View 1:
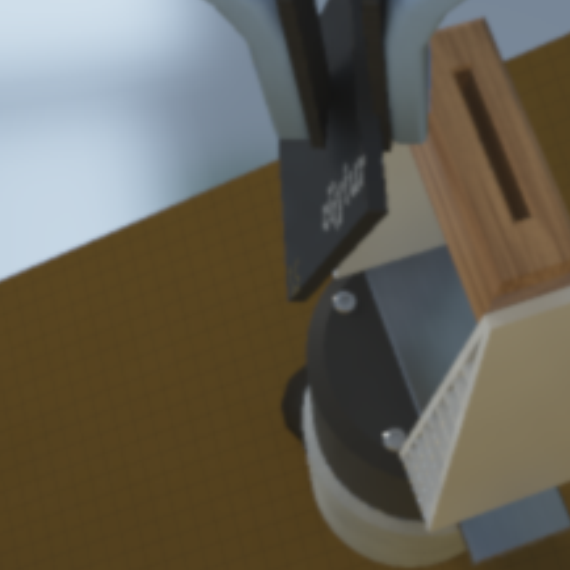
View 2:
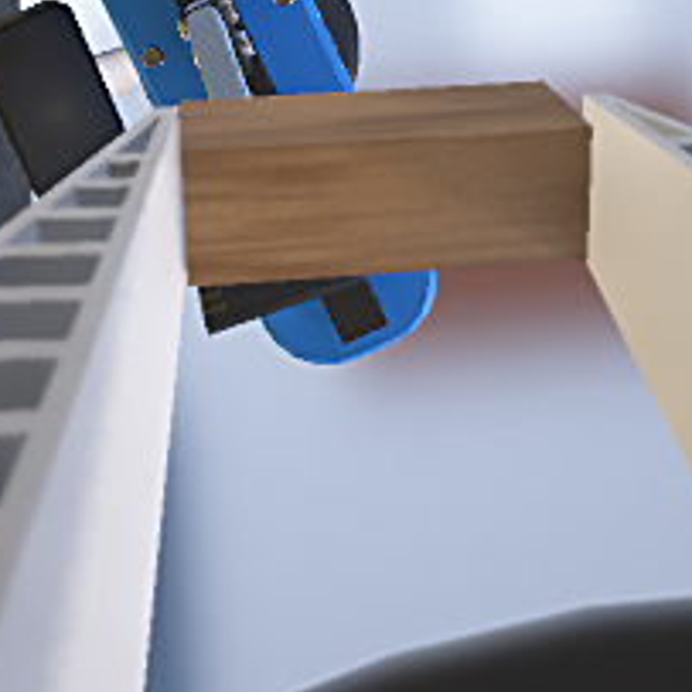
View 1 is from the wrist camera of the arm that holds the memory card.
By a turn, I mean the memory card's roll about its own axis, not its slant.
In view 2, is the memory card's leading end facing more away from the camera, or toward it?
toward

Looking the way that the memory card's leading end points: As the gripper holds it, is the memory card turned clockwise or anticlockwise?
anticlockwise

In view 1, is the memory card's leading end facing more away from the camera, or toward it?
away

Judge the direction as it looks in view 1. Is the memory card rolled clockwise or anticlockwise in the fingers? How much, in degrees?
anticlockwise, 9°

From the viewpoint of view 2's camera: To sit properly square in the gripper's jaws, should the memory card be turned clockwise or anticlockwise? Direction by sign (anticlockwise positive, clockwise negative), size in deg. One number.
9

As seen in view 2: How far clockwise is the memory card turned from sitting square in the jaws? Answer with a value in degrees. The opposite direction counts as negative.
9
